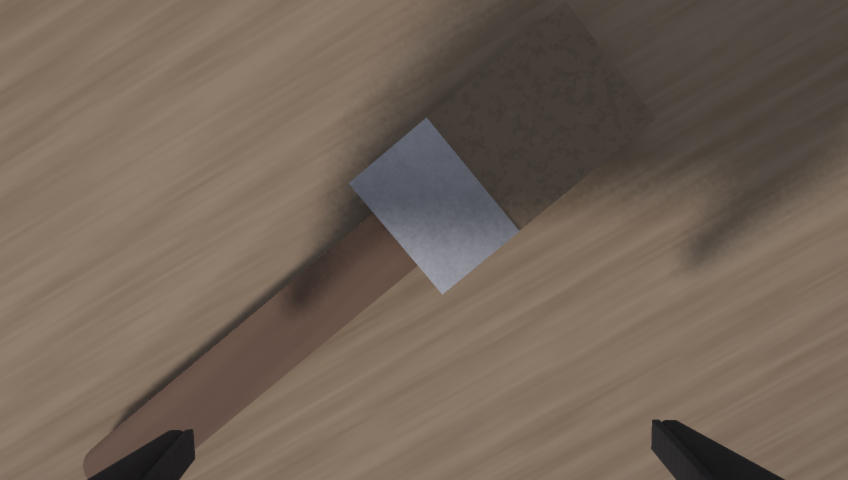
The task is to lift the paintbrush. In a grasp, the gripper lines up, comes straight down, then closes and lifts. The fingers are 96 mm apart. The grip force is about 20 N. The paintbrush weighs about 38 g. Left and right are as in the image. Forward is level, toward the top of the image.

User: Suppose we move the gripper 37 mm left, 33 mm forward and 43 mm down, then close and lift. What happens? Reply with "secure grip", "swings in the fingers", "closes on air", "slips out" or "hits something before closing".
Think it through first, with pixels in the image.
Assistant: Open fingertips: (108, 258) and (462, 251)
Their height above the table: 5 mm
Way in: a finger hits the paintbrush at (469, 243).
Answer: hits something before closing

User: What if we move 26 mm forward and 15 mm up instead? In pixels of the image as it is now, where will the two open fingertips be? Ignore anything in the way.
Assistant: (160, 344) and (686, 333)

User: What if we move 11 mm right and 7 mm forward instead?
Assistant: (247, 410) and (705, 401)

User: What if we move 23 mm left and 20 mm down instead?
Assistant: (128, 406) and (524, 398)

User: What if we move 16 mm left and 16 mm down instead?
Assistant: (148, 414) and (557, 405)

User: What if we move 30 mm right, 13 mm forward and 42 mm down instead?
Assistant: (355, 329) and (704, 322)
